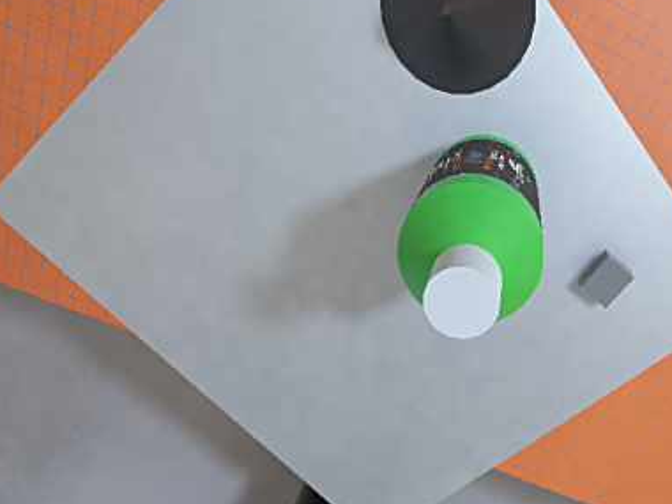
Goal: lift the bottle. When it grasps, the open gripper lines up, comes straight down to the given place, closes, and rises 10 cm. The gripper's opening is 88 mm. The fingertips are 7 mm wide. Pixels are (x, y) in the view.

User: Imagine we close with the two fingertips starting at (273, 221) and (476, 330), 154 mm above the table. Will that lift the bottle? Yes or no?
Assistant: No
